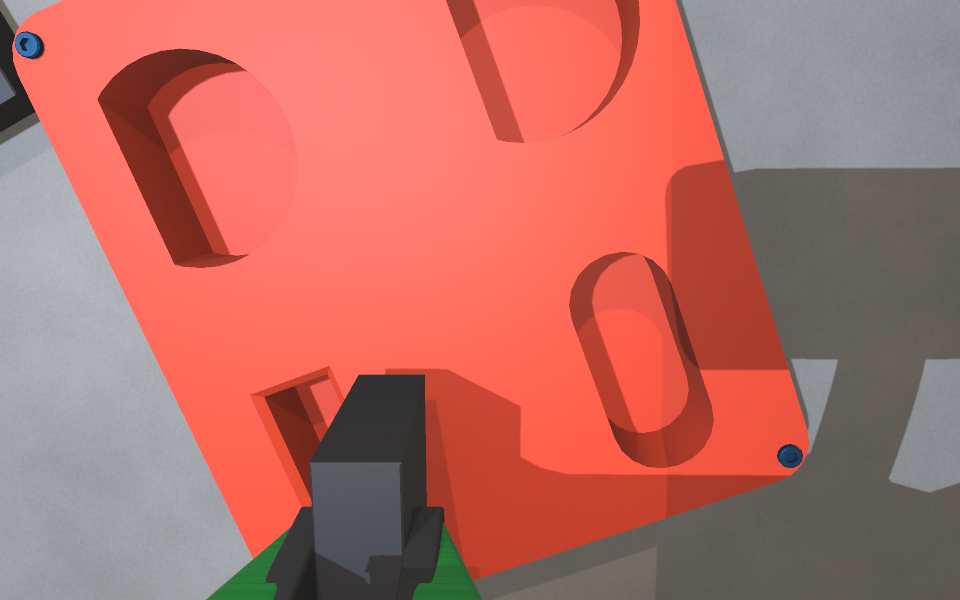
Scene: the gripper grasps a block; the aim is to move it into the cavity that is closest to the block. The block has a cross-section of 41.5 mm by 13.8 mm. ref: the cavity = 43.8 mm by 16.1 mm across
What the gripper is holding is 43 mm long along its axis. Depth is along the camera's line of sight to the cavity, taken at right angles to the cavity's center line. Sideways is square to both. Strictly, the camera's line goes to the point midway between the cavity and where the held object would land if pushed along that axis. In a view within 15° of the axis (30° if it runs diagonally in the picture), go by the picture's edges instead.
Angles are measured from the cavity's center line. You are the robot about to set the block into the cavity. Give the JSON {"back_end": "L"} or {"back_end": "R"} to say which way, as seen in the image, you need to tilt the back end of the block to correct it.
{"back_end": "L"}

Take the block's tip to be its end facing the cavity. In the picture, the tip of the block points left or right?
left

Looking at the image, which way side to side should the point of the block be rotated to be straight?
Right

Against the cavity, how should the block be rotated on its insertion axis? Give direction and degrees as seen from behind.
Anticlockwise 21°

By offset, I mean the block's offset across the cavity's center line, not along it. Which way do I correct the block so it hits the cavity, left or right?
left

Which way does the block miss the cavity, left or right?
right

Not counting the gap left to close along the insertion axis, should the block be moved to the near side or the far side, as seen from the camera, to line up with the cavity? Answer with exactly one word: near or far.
far
